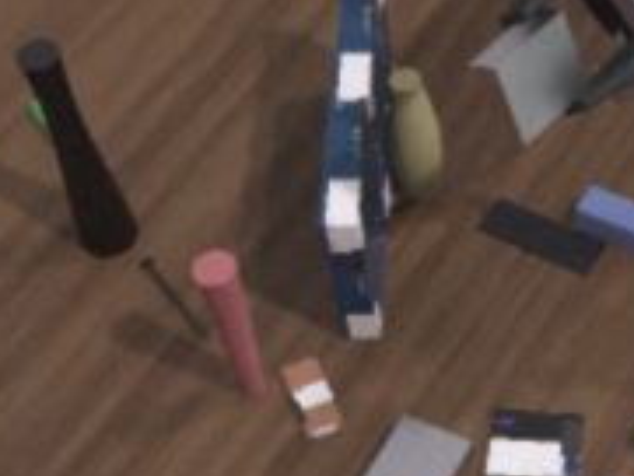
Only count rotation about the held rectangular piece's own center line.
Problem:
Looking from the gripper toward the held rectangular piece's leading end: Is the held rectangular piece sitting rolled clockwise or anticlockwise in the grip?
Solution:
Anticlockwise
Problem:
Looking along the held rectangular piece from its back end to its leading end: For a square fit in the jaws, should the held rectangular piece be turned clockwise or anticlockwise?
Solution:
Clockwise
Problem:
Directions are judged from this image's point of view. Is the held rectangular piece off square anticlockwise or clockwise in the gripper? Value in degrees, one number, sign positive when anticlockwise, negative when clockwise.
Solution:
-24
